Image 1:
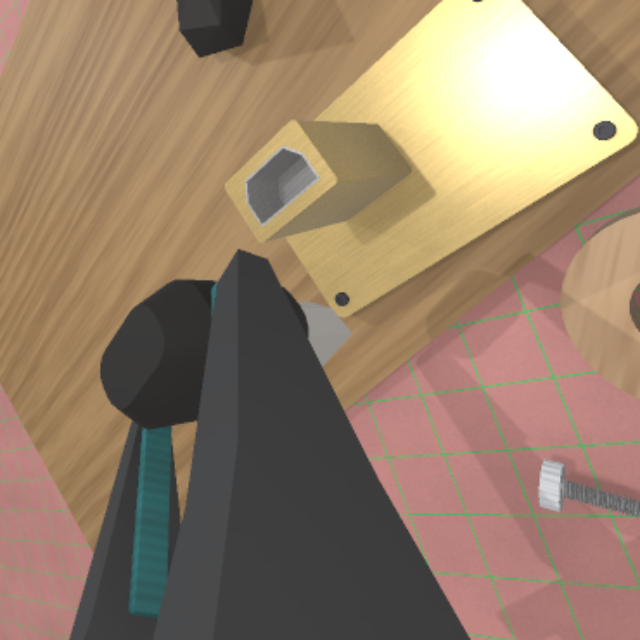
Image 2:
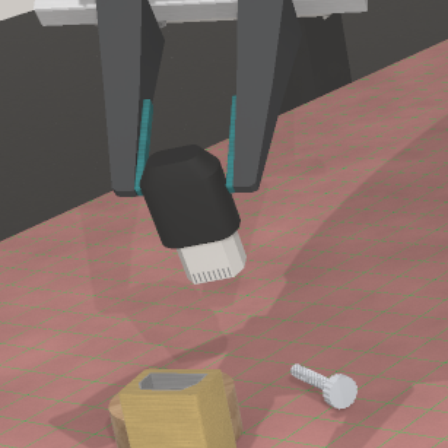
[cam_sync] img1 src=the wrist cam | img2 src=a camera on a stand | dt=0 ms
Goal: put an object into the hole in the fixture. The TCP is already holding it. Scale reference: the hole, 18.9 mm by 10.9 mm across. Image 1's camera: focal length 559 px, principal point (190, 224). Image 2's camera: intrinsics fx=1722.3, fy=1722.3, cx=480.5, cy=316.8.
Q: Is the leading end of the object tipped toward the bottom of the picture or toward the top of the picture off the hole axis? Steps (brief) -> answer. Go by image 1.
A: Leading end at (306, 344)
30 mm back along its center line: (194, 352)
If it were straight, that would be at (212, 399)
The difference has a component of 47.9 px toward the top of the picture
At about 6.53 px/mm, that's 47.9 / 6.53 = 7.3 mm
Its rear end leans asin(7.3 / 30) = 14° that way, so its leading end points toward the bottom of the picture
Answer: Down
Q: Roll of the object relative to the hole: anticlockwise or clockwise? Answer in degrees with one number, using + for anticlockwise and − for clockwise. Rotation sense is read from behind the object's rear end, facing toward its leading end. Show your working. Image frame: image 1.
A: Across its leading end, its midline runs from (291, 324) to (323, 366)
Matched to the hole, that would run from (296, 320) to (318, 370)
So it's rolled about 15° anticlockwise
Answer: 15
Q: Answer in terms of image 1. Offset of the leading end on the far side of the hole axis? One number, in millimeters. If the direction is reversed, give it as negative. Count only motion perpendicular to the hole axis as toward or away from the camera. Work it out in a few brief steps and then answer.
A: Image 1: leading end at (306, 344), hole at (276, 183)
Image 2: leading end at (216, 271), hole at (169, 381)
Let g be the gap along the axis, d the offset away from image 1's camera, and s the offset downward in image 1
s ≈ 34.8 mm
In image 1 it looks -2.5 mm out along the axis: 0.53 g + 0.83 d - 0.21 s = -2.5
In image 2 it looks 30.4 mm out along the axis: 0.93 g - 0.28 d + 0.24 s = 30.4
Solving: g = 21.3 mm, d = -7.8 mm
Answer: -7.8
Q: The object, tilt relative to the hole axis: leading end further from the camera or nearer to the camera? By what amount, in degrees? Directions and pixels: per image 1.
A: 3 deg nearer
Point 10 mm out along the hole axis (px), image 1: (253, 186)
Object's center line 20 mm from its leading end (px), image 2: (196, 218)
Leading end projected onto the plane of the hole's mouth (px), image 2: (229, 334)
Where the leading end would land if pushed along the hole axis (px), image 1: (353, 317)
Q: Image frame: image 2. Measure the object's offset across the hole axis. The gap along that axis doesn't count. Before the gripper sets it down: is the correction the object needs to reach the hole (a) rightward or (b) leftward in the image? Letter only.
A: b
